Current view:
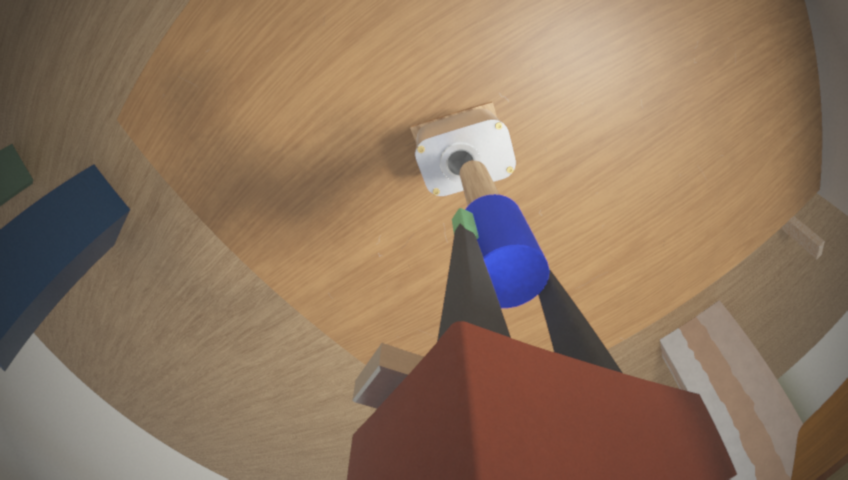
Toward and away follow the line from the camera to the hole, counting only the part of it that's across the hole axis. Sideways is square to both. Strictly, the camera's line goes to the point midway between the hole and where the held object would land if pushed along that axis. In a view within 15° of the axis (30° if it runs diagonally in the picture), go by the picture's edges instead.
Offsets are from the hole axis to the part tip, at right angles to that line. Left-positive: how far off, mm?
-6 mm
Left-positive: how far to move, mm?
6 mm
